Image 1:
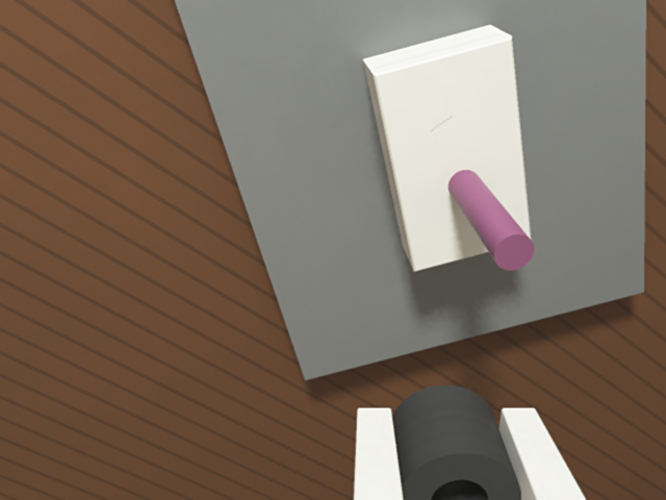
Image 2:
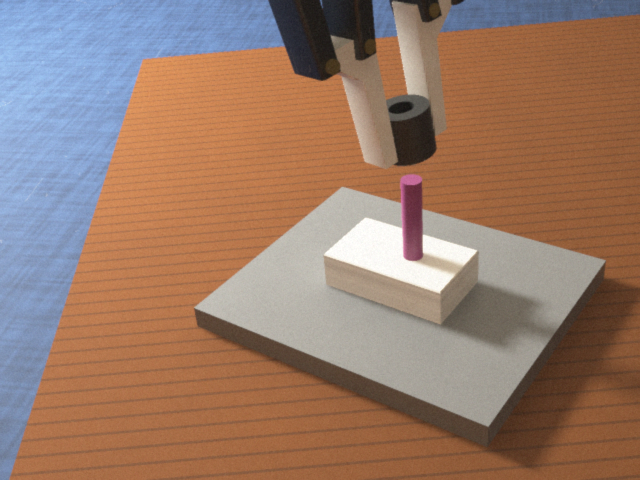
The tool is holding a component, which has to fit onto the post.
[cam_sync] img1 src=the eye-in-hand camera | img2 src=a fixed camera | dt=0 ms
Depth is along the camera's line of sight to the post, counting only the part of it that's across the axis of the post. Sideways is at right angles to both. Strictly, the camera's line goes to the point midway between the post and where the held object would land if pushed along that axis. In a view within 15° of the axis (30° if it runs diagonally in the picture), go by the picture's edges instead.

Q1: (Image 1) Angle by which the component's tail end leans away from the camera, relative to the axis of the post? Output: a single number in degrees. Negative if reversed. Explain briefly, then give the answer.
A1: If it were straight, the component would be seen about 47° from end-on
It's seen about 40° from end-on
Its tail end leans 47 - 40 = 7° towards the camera, so its leading end points away from the camera
So: -7
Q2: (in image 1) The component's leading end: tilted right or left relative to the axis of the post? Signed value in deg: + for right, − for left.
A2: 3
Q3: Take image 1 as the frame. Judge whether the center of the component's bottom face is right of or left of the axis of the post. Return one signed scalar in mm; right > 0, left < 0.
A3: -27.2
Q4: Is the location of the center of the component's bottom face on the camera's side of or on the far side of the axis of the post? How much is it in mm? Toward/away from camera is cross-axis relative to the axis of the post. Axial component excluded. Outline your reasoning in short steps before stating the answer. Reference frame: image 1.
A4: Image 1: leading end at [441, 428], post at [514, 252]
Image 2: leading end at [409, 152], post at [411, 179]
Let g be the gap along the axis, d the offset away from image 1's camera, and s the offset to the right in image 1
s ≈ -27.2 mm
In image 1 it looks 18.0 mm out along the axis: 0.59 g + 0.8 d + 0.14 s = 18.0
In image 2 it looks 9.4 mm out along the axis: 0.87 g - 0.14 d + 0.48 s = 9.4
Solving: g = 27.0 mm, d = 7.4 mm
So: Far side, 7.4 mm
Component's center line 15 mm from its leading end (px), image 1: [456, 491]
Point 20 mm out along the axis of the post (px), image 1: [555, 307]
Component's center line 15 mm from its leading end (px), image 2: [402, 113]
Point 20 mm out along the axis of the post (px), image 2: [410, 133]
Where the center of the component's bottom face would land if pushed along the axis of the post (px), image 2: [411, 219]
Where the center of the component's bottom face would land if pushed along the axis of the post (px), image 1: [409, 337]
